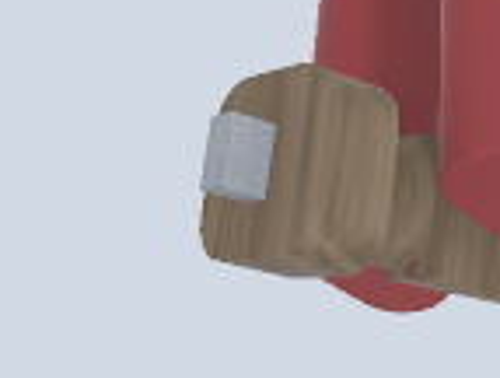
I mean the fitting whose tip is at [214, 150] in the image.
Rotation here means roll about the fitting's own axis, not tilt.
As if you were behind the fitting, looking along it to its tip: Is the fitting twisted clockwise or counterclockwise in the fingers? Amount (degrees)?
counterclockwise, 18°
